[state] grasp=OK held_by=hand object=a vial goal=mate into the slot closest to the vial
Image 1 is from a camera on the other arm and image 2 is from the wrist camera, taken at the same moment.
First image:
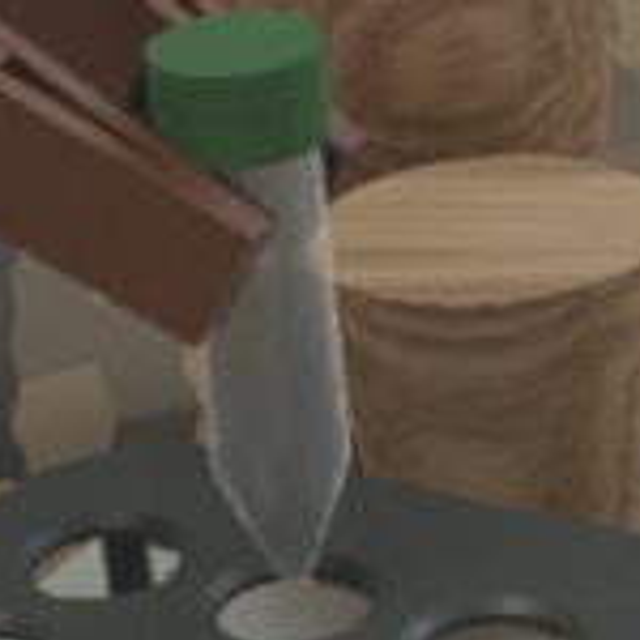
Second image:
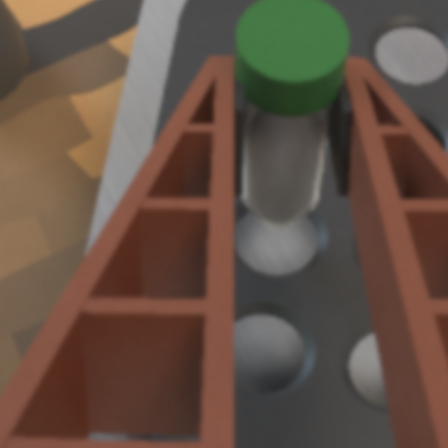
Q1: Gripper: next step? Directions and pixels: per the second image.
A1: It's lined up and straight, so slide it straight in.
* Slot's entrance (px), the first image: (292,597)
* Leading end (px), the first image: (293,572)
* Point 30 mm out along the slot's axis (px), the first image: (258,302)
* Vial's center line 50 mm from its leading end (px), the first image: (235,56)
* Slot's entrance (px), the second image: (276,234)
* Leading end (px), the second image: (277,223)
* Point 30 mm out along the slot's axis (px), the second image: (284,137)
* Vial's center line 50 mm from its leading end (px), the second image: (292,41)
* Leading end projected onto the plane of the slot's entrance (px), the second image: (276,231)
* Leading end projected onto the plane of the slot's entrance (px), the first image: (296,598)
